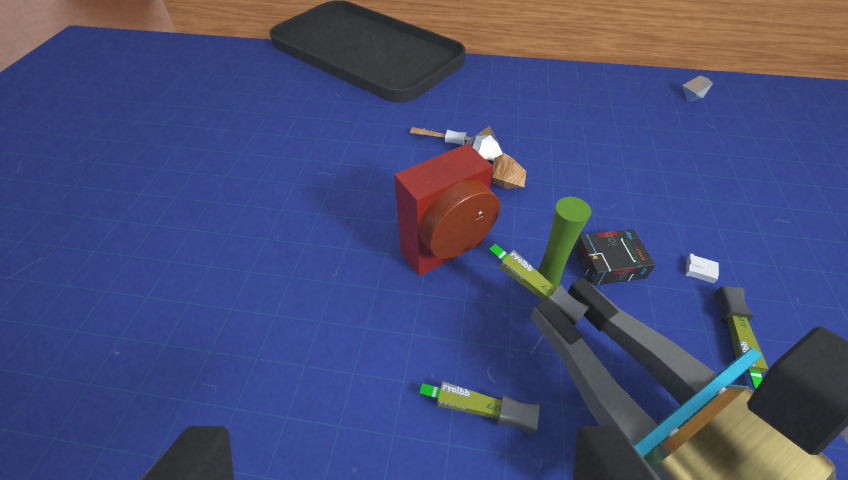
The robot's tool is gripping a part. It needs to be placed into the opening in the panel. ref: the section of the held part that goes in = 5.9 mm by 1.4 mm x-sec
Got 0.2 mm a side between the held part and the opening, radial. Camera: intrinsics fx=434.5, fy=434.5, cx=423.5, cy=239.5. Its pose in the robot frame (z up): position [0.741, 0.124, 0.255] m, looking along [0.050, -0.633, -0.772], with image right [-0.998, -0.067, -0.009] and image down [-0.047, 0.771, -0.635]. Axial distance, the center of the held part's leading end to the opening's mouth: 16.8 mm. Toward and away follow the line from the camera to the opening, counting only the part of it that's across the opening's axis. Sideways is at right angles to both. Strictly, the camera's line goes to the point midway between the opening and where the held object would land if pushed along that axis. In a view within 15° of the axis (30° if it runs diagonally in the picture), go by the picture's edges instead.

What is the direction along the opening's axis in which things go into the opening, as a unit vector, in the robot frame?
[0.59, -0.81, 0.00]

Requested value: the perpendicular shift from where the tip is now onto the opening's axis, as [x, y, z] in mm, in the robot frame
[-1.3, -0.9, 11.0]

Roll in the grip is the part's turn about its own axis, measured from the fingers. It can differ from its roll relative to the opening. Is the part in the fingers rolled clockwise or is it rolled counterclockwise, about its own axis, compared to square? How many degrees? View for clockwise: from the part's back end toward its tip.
Unclear from this view: somewhere between 30 degrees clockwise and 19 degrees counterclockwise. I'd look again from closer, or from another side.

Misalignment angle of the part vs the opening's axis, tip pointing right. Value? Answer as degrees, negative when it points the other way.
-7

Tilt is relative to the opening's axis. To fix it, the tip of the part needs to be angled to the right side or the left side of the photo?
It needs to be angled to the right side.

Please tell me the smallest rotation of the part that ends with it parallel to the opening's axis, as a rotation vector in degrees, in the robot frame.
[9, 6, -15]

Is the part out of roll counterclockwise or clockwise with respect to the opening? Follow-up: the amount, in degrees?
Can't tell exactly from this view: somewhere between 36 degrees clockwise and 13 degrees counterclockwise. A closer look or another angle would help.

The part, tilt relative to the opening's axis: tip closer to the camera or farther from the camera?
Closer

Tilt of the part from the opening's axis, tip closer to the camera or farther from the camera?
Closer

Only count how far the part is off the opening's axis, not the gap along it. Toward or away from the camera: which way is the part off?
Away from the camera

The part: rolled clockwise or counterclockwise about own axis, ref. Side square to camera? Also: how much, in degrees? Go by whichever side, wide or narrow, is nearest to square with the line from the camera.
Hard to tell from this view: somewhere between 53 degrees clockwise and 4 degrees clockwise. I'd look again from closer, or from another side.
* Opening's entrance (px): [479, 217]
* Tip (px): [491, 246]
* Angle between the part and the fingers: 18 degrees
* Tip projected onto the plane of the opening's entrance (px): [475, 229]
